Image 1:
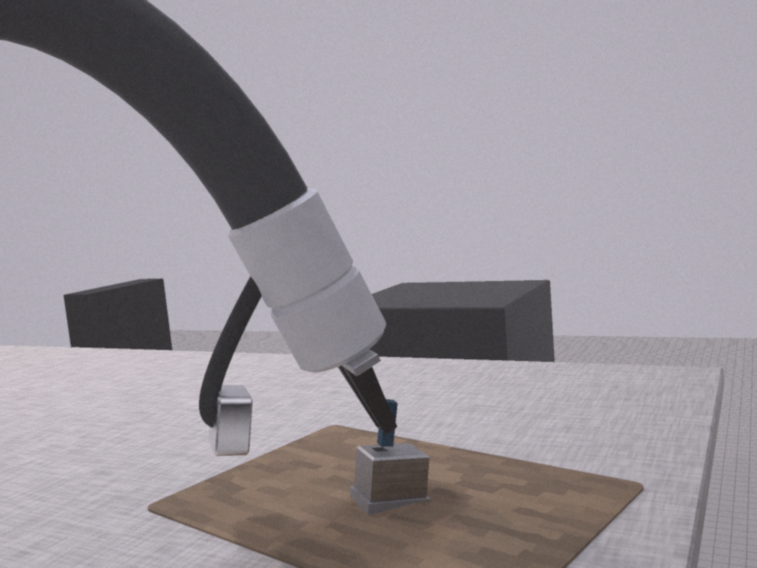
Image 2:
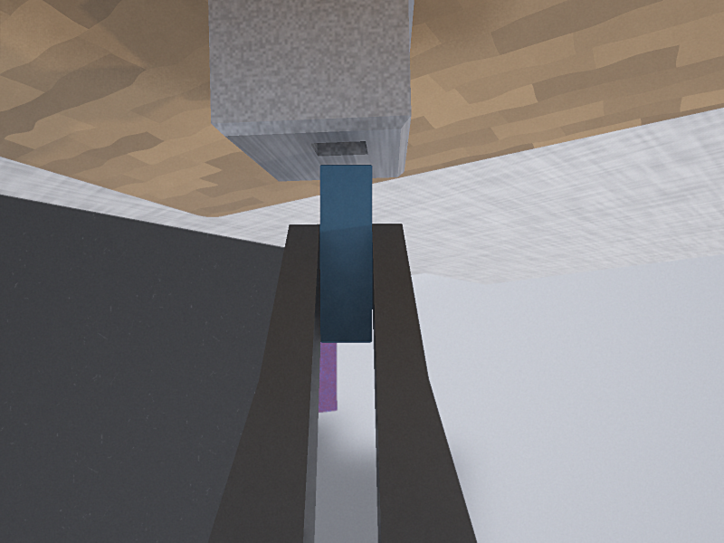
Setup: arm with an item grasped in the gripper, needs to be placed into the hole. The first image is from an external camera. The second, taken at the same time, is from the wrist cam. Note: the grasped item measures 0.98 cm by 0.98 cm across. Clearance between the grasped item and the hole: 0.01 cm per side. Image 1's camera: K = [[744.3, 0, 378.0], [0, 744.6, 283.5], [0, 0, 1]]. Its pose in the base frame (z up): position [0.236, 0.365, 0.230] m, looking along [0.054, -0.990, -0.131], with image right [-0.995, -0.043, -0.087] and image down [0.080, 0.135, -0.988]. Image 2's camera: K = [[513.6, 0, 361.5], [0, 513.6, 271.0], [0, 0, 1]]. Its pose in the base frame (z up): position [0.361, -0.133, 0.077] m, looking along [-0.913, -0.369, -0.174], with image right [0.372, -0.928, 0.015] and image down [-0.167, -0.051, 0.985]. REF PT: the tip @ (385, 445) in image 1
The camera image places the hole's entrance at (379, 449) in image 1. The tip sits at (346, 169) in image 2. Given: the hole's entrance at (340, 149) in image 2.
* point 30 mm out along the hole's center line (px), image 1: (382, 409)
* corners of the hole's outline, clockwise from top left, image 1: (370, 447), (383, 447), (388, 451), (376, 451)
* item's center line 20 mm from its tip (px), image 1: (387, 418)
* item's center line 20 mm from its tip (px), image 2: (346, 270)
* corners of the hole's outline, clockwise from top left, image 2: (309, 143), (365, 141), (368, 154), (317, 156)
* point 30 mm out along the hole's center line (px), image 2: (344, 308)
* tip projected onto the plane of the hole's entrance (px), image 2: (346, 154)
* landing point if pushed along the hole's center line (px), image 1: (384, 448)
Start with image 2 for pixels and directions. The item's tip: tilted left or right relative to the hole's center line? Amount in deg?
1° right
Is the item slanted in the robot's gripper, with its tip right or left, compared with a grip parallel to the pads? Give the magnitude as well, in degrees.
1° right
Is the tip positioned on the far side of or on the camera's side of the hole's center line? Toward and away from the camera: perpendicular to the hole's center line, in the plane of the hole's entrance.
far side
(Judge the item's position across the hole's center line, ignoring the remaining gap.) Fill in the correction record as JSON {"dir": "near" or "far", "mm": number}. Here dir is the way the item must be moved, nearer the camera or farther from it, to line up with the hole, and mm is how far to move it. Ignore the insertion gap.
{"dir": "near", "mm": 4.3}
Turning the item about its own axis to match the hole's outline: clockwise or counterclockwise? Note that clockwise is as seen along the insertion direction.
counterclockwise
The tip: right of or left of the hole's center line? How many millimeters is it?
1.1 mm right
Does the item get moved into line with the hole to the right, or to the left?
left
